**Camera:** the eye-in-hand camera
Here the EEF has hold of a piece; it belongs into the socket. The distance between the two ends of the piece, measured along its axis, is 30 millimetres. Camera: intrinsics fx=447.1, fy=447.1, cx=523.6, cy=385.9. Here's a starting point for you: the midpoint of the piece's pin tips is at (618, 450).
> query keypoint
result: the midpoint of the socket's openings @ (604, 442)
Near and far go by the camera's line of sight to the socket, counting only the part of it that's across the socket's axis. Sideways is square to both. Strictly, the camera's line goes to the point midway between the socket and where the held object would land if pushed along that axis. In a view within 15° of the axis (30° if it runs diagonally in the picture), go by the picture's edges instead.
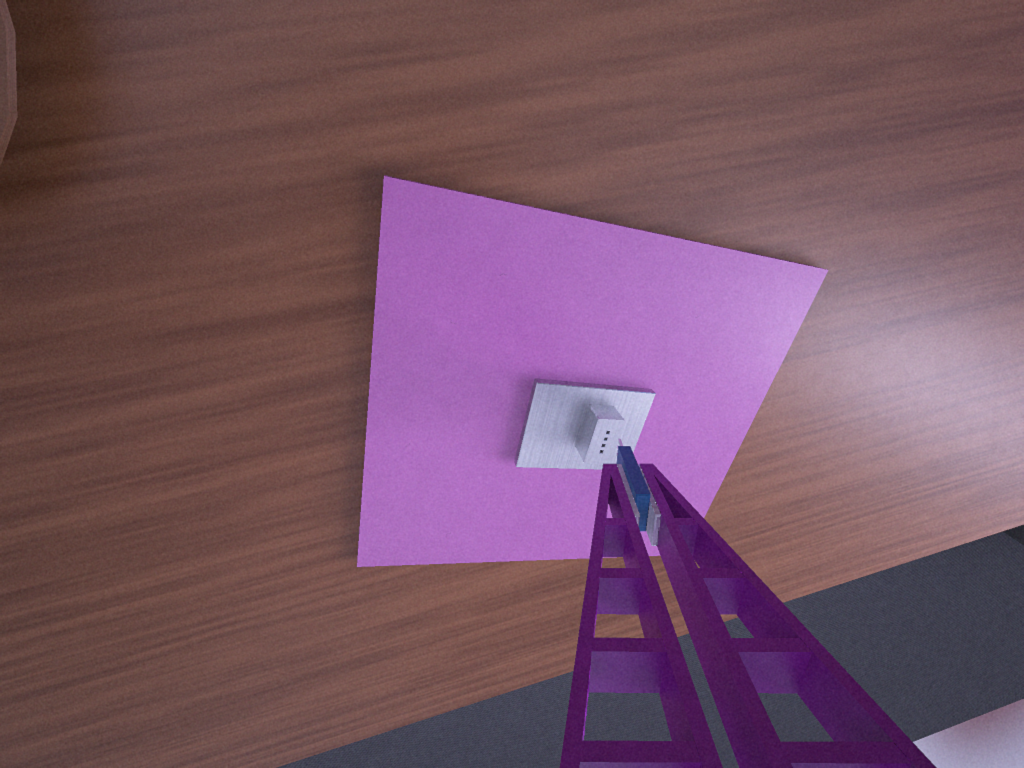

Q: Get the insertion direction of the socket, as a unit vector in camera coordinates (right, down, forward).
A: [-0.23, -0.47, 0.85]
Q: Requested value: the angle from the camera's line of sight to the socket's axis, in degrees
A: 42.5°
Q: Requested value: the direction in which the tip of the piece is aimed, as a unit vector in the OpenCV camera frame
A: [0.01, -0.38, 0.92]
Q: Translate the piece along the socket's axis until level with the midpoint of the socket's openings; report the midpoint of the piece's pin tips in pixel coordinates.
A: (606, 433)
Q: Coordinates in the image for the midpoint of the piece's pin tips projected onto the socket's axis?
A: (615, 459)
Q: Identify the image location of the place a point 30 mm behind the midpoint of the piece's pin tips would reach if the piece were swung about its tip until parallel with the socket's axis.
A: (667, 521)
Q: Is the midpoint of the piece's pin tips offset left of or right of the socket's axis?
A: right
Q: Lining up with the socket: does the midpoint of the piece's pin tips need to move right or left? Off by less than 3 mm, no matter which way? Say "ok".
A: ok
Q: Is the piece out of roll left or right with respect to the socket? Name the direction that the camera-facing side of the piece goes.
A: left
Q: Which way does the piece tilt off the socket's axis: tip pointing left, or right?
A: right
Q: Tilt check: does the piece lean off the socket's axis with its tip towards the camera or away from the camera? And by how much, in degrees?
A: away, 12.6°
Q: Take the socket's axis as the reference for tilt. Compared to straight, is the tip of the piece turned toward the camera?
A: No
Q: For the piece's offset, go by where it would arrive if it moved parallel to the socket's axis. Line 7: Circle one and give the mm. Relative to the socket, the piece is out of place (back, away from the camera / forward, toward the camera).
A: Forward, toward the camera, 2.7 mm
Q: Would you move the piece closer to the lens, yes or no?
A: No
